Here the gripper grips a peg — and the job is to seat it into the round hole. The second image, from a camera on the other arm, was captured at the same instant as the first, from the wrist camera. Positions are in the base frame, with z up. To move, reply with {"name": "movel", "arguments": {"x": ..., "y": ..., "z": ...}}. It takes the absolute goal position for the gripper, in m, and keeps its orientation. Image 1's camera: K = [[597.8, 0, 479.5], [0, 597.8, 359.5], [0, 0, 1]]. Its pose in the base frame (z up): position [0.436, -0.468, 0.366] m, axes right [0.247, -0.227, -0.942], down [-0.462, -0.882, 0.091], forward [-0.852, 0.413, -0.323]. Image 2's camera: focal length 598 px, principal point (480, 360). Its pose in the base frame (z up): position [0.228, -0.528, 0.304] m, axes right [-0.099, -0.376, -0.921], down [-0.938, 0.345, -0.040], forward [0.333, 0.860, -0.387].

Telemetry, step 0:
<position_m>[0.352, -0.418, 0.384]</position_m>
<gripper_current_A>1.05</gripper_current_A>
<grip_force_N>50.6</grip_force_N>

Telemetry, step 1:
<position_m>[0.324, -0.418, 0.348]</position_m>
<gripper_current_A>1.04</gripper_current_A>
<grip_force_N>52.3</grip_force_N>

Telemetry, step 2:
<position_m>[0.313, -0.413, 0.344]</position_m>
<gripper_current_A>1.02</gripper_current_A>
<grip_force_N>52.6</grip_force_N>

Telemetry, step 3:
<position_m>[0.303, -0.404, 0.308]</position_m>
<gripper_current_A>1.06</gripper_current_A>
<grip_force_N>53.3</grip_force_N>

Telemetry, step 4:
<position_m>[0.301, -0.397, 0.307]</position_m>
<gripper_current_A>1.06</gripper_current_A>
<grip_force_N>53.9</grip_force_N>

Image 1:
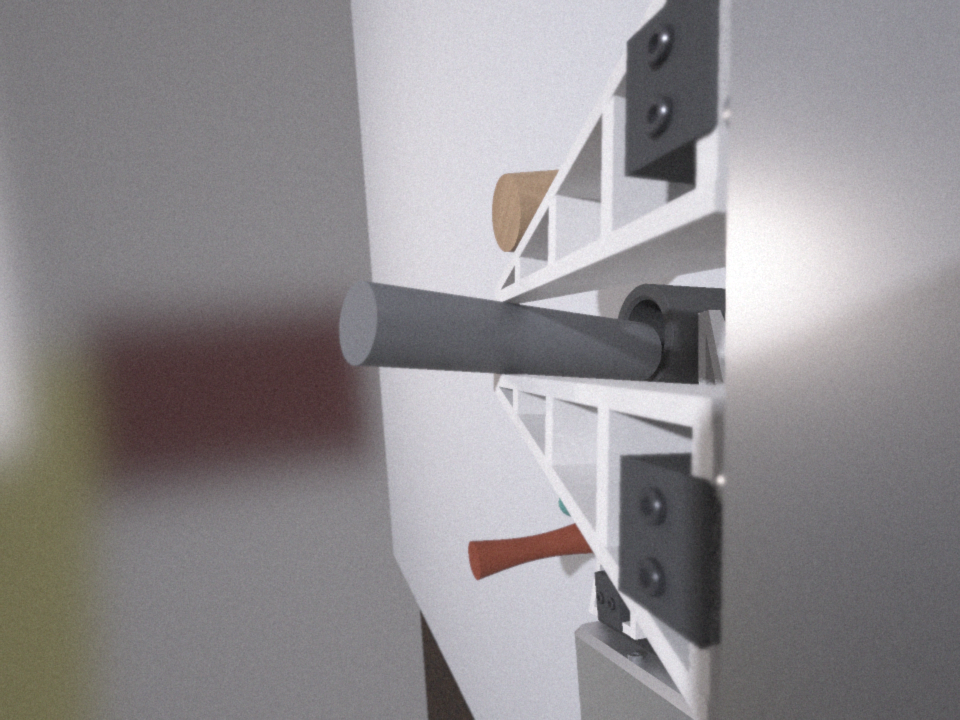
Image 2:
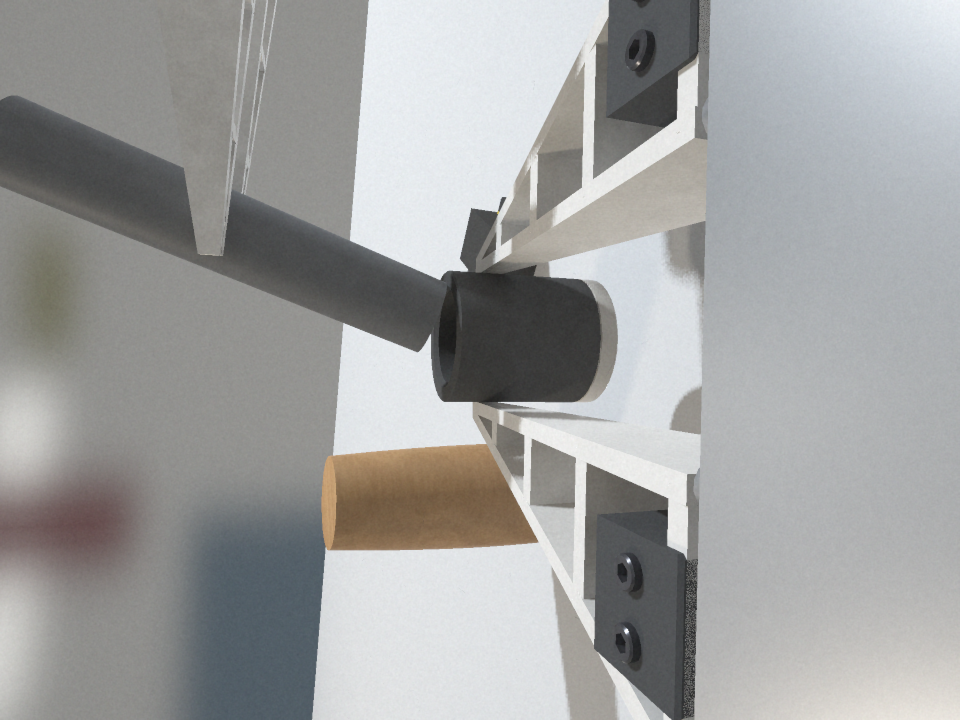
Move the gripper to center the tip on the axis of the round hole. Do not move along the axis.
{"name": "movel", "arguments": {"x": 0.299, "y": -0.390, "z": 0.306}}
